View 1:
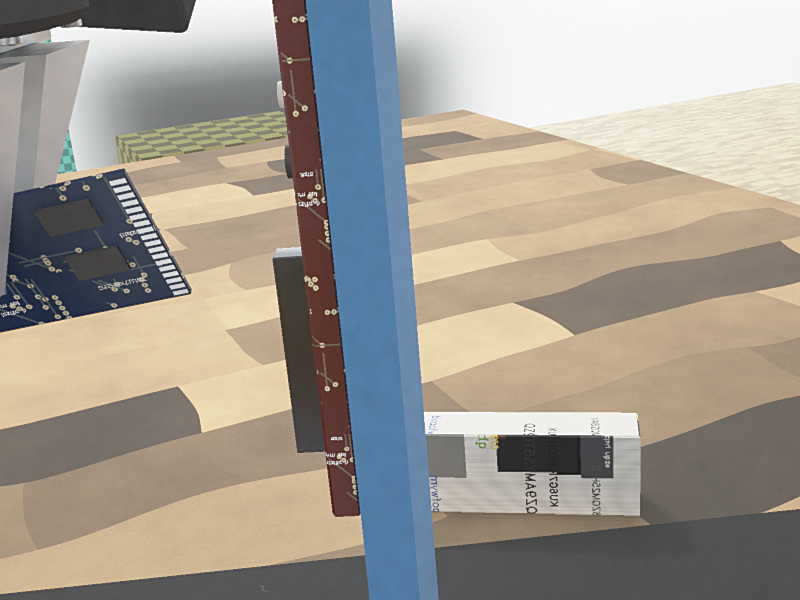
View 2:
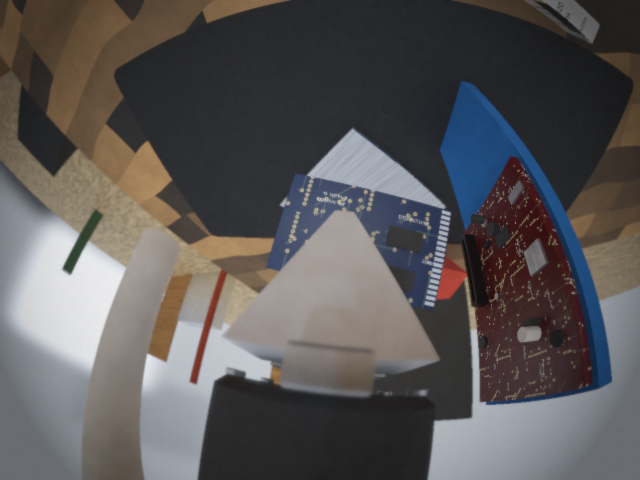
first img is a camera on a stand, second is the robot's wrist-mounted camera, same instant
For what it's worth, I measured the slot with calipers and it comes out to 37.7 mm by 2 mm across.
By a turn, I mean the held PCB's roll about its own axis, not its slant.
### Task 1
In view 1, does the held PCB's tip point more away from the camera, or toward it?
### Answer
Toward
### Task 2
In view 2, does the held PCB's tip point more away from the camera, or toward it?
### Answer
Away
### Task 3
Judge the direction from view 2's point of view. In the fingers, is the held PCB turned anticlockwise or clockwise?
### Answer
Clockwise
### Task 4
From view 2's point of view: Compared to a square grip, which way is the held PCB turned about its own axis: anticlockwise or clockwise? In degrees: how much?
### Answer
Clockwise, 24.2°
